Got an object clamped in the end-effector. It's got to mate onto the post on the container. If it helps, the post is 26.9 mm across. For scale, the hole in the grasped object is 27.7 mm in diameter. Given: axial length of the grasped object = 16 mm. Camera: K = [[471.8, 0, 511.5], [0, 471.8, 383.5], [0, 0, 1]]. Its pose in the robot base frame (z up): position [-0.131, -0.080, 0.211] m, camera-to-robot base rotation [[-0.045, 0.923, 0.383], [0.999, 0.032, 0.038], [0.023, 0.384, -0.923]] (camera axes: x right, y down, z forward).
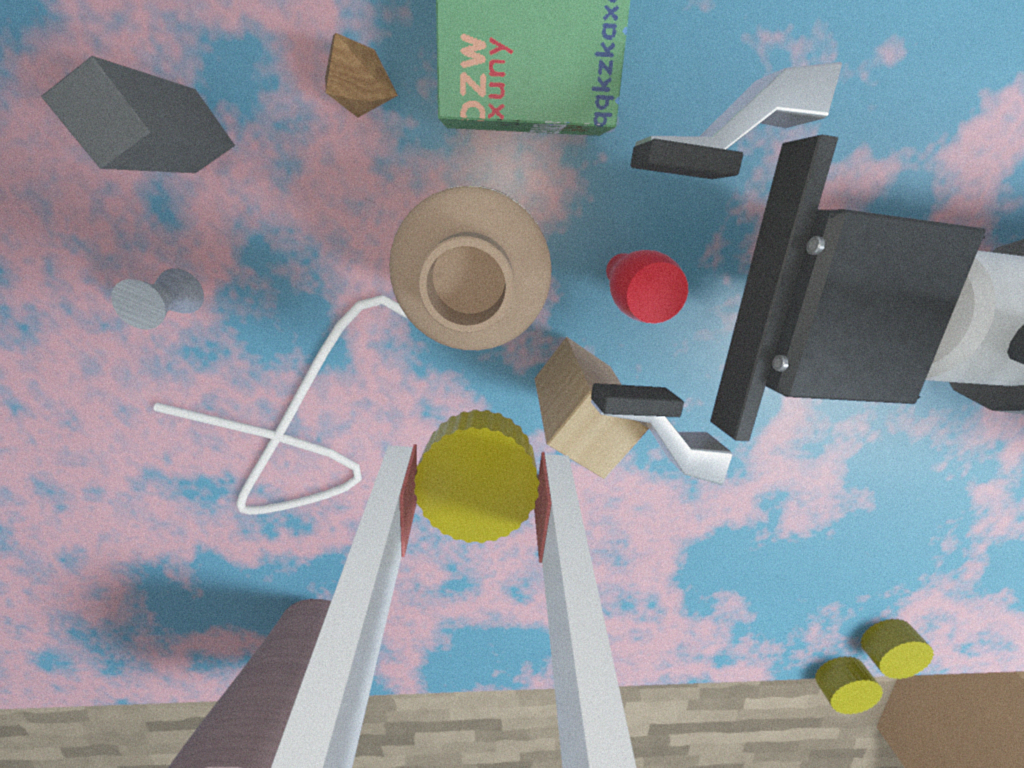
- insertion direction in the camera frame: [-0.02, -0.38, 0.92]

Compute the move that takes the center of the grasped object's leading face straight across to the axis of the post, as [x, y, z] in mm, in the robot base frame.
[-48.4, -5.1, 0.0]
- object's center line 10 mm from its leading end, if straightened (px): (478, 482)

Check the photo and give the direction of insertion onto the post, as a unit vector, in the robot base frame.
[0.00, 0.00, -1.00]
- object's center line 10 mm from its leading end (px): (477, 476)
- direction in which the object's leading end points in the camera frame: [-0.02, -0.22, 0.97]

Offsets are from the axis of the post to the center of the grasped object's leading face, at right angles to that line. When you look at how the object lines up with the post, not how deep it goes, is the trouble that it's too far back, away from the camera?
Yes

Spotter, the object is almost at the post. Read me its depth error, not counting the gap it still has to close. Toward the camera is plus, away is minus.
-47 mm

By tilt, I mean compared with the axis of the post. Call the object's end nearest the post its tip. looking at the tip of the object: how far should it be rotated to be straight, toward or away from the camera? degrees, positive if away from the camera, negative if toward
-10°

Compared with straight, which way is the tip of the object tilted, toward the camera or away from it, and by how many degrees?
Away from the camera, 10°
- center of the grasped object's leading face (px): (479, 462)

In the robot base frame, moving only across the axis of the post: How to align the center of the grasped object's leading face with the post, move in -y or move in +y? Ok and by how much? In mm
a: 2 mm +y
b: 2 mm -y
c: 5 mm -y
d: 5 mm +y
c
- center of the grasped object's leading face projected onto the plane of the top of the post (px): (481, 440)

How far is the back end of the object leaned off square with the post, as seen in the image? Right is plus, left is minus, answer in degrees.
-2°

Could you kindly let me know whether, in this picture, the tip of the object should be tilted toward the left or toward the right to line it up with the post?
The tip should be tilted toward the left.
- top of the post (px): (466, 287)

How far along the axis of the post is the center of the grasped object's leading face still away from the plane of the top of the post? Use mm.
Unclear when looking along the axis: about 6 to 20 mm. A look from the side would settle it.
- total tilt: 10 degrees
